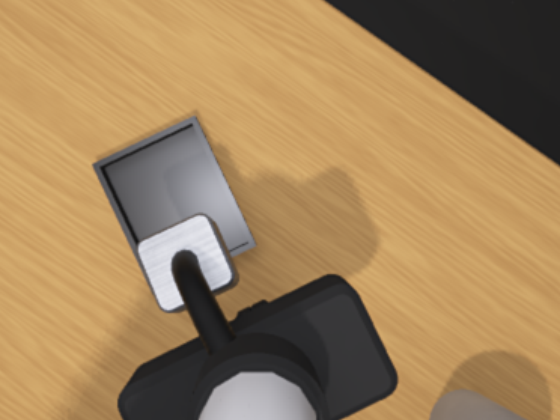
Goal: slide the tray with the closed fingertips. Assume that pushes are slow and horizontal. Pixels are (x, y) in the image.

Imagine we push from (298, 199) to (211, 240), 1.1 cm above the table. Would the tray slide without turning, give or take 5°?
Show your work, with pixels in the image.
In the image, it goes mostly left.
The center of mass is at (176, 204).
The push's line passes below the center of mass.
Pushing left, below the center of mass, turns it clockwise.
Answer: No.
